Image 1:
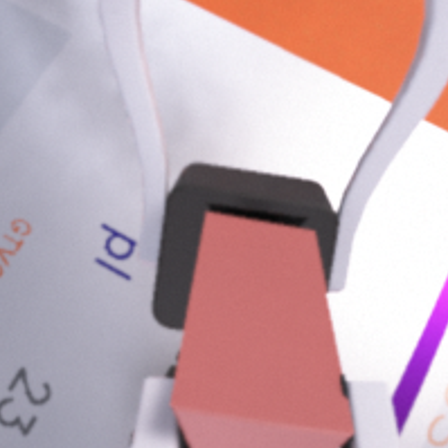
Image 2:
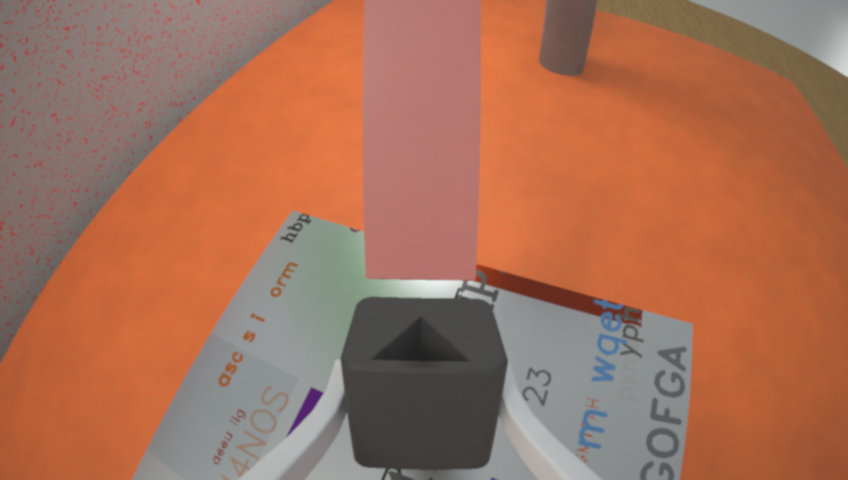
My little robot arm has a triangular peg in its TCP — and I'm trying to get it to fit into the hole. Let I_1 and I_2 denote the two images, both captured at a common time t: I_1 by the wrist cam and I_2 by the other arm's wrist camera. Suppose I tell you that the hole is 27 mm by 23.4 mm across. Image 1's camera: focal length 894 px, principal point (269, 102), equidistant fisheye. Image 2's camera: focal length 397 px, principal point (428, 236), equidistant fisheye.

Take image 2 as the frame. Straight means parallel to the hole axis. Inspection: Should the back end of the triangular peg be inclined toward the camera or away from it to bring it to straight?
The back end should be inclined 6° toward the camera.
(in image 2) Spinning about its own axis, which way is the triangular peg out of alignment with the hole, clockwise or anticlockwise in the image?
It's out clockwise.
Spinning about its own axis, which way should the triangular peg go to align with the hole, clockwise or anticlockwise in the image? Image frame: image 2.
It should go anticlockwise.
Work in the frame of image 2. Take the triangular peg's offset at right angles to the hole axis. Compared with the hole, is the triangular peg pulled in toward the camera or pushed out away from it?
Pulled in
